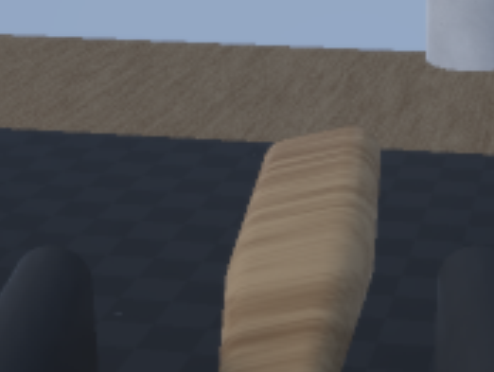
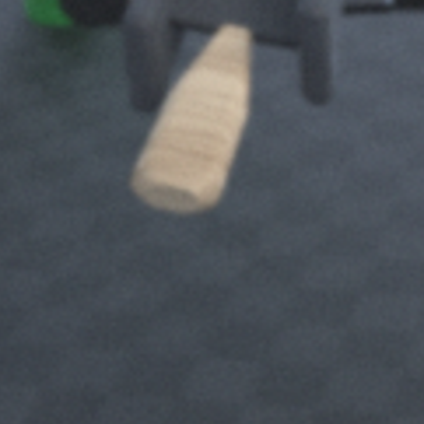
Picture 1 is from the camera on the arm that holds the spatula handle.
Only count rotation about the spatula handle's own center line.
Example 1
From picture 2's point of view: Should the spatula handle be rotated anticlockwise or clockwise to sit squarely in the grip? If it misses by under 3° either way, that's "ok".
anticlockwise
